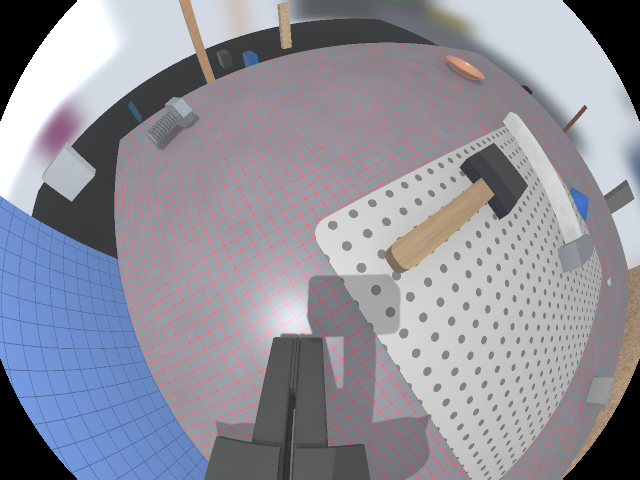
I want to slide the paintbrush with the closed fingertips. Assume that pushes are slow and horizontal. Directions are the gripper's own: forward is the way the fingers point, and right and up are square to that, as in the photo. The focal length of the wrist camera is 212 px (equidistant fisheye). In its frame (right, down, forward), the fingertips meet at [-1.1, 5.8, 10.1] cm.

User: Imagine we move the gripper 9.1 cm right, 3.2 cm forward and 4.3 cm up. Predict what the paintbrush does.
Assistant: It slides along with almost no turn.

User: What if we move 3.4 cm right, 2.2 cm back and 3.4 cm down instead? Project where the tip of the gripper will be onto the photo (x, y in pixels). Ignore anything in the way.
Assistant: [361, 411]

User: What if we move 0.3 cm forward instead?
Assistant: [299, 346]

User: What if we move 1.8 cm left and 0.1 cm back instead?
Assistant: [265, 351]
